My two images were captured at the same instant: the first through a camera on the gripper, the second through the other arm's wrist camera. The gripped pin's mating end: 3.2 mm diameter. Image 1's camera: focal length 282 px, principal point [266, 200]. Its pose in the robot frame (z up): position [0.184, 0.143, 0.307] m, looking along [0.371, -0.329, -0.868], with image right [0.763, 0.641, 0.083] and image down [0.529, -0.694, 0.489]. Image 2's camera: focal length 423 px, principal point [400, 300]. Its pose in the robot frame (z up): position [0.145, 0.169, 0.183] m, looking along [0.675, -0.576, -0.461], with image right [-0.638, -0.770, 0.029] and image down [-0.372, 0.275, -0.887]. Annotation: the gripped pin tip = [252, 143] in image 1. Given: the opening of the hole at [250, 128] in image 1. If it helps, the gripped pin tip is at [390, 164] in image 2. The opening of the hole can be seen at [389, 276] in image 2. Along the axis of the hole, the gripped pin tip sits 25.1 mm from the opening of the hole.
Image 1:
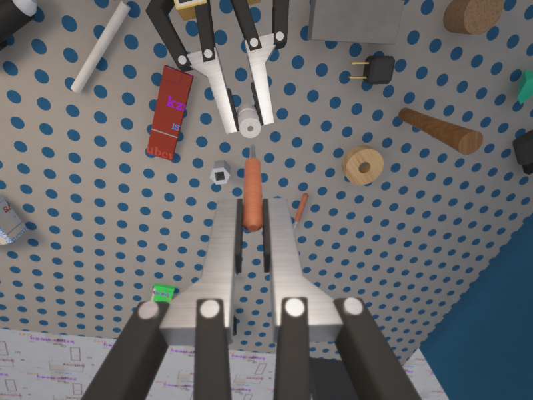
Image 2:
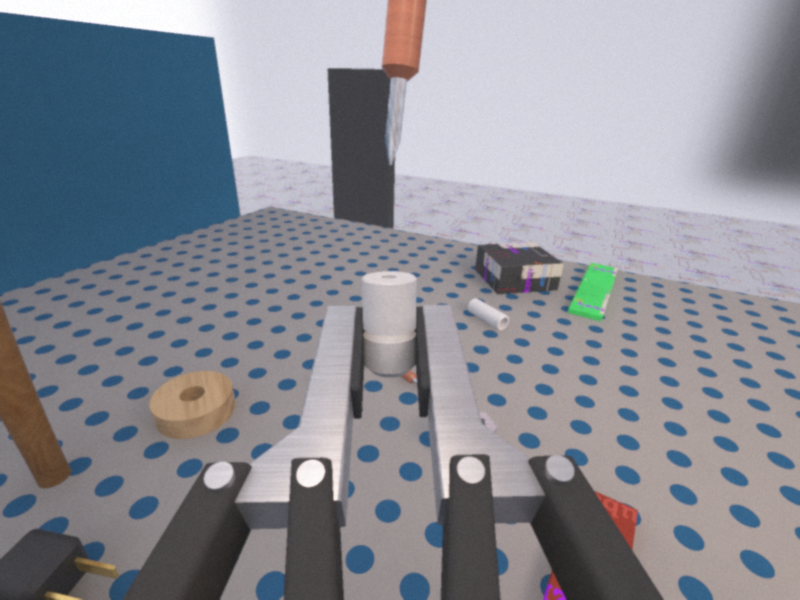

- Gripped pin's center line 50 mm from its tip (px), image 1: [252, 213]
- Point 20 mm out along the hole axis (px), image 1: [254, 145]
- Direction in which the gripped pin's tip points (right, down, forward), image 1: [-0.04, -0.67, 0.74]
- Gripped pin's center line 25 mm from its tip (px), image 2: [404, 31]
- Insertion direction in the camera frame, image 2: [0.00, 0.96, 0.27]
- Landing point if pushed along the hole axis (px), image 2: [391, 281]
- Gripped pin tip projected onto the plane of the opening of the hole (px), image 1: [247, 122]
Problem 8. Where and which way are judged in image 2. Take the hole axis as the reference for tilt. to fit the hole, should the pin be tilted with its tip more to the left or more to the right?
right
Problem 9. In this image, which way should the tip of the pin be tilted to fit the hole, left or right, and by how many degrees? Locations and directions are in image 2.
Right, 7 degrees
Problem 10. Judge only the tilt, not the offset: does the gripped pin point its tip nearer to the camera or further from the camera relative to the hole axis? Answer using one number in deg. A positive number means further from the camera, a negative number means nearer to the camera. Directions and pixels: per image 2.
-1
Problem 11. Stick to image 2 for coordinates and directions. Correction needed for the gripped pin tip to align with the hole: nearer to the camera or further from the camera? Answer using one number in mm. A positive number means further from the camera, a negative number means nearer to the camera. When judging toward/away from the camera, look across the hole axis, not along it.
4.4
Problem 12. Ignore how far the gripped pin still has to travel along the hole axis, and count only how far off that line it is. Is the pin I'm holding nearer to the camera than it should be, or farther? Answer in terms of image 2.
It's nearer than it should be.
